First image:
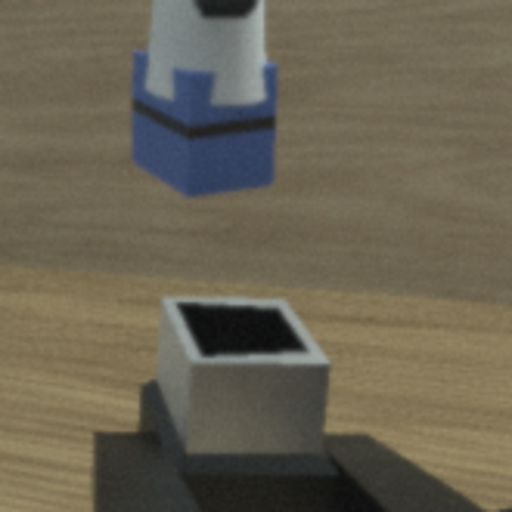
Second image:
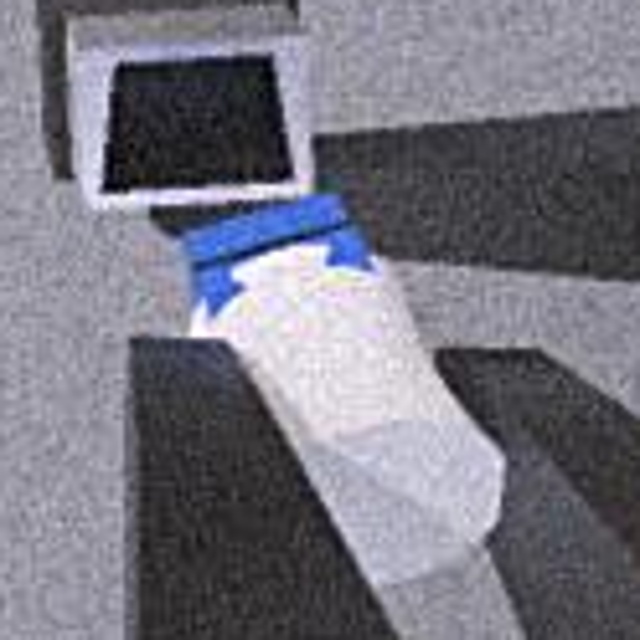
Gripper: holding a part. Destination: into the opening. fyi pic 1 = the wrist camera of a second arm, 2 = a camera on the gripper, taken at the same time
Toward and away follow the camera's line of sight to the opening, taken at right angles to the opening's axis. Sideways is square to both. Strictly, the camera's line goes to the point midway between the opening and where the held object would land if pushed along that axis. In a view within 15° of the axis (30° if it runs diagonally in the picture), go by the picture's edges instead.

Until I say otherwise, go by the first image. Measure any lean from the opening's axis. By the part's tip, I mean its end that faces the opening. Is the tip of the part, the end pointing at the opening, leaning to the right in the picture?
Yes
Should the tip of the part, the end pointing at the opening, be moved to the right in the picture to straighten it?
No
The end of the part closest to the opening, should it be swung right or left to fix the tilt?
It should be swung left.
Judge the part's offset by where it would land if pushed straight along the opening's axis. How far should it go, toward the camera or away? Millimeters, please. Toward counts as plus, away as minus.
-3.9 mm
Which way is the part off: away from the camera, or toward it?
toward
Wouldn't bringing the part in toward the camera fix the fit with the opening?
No
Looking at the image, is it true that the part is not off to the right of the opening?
Yes
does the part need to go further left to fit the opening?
no
